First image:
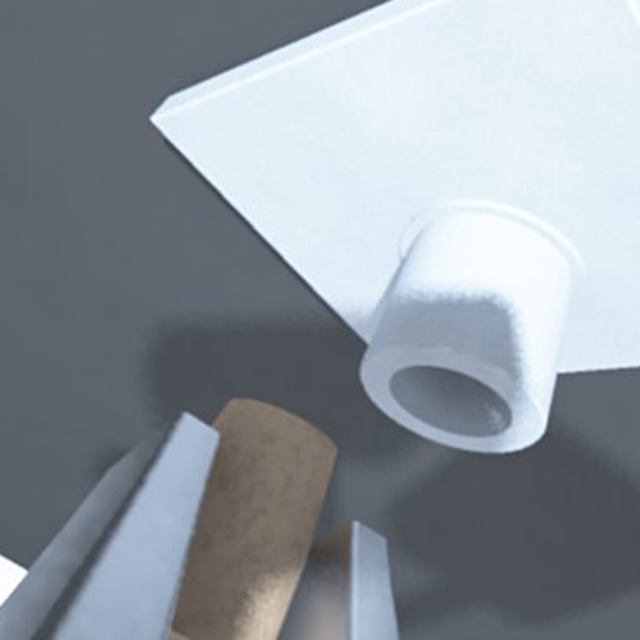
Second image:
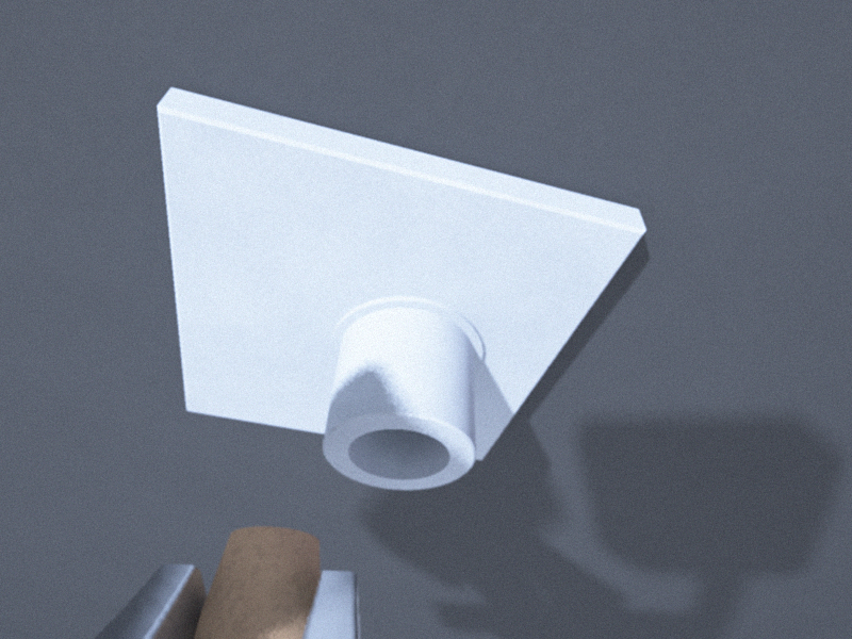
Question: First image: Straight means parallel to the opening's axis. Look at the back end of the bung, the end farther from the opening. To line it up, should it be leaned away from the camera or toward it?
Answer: Toward it
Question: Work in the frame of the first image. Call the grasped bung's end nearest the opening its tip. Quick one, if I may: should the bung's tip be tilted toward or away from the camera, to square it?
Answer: Away
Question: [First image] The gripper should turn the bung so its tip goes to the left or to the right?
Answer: So the tip goes to the left.
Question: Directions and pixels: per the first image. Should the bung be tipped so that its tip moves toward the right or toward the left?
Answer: Its tip should move toward the left.
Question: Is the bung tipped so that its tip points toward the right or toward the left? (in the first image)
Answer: Its tip points toward the right.
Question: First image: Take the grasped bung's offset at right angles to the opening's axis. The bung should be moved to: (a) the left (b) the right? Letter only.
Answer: b
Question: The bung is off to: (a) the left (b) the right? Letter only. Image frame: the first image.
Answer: a
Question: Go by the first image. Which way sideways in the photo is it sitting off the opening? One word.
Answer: left
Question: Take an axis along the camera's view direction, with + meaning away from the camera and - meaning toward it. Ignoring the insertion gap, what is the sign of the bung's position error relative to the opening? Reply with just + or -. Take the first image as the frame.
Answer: -
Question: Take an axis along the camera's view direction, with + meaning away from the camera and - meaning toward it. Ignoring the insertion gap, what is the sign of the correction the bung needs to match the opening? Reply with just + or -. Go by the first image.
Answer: +
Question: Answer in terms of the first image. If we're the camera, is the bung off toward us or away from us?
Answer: toward us
